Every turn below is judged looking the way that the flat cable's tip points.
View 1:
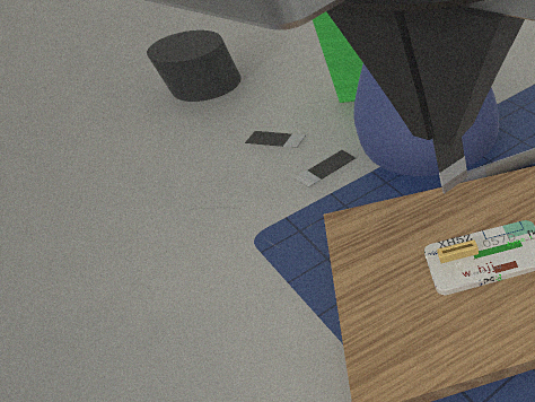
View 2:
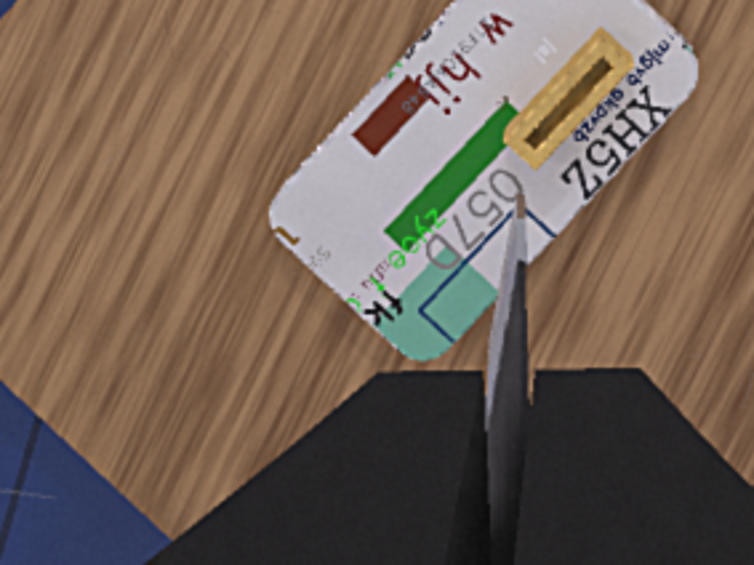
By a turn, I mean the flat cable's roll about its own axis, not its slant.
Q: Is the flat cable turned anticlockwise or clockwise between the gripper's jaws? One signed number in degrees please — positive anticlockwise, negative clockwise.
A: -12
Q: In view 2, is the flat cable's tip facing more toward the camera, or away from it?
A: Away
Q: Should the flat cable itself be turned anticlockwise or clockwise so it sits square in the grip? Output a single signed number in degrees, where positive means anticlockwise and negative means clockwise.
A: 12
